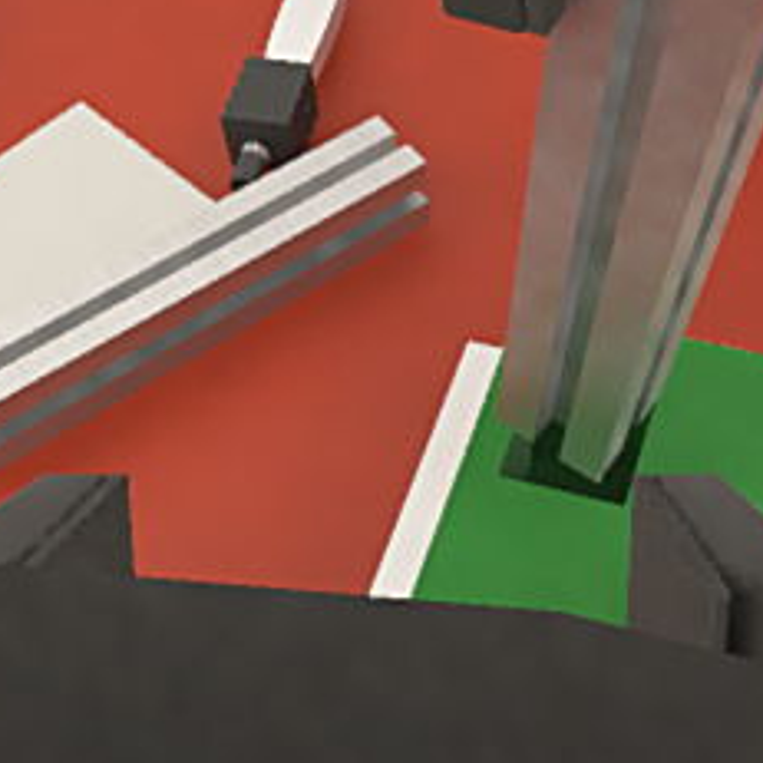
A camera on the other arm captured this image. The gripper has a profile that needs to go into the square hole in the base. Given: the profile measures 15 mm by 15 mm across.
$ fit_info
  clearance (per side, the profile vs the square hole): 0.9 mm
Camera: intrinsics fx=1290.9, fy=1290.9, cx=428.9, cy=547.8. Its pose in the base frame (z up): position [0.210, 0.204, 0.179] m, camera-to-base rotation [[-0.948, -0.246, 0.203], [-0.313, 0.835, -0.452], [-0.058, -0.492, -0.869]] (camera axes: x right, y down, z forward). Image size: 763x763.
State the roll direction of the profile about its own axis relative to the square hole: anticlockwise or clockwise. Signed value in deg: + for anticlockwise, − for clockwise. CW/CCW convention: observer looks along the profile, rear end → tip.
-16.9
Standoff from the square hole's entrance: 7.0 mm
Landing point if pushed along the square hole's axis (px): x=576, y=438
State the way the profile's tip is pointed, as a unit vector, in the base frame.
[0.11, -0.12, -0.99]
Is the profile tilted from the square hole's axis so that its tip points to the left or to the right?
Left
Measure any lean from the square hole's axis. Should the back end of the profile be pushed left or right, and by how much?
Left, 5.0°
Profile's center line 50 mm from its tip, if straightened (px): x=601, y=86
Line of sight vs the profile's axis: 28.2 degrees
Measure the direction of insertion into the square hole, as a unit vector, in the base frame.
[0.00, 0.00, -1.00]
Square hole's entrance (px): x=577, y=438
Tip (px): x=578, y=406
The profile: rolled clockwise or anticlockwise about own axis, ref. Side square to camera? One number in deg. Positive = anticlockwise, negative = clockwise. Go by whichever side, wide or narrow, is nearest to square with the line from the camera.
-19.5
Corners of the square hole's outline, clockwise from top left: x=533, y=375, x=655, y=402, x=624, y=506, x=497, y=475
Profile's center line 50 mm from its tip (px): x=646, y=148
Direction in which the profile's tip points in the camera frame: [-0.01, 0.36, 0.93]
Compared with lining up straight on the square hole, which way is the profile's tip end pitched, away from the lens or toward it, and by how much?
Away from the lens, 8.0°
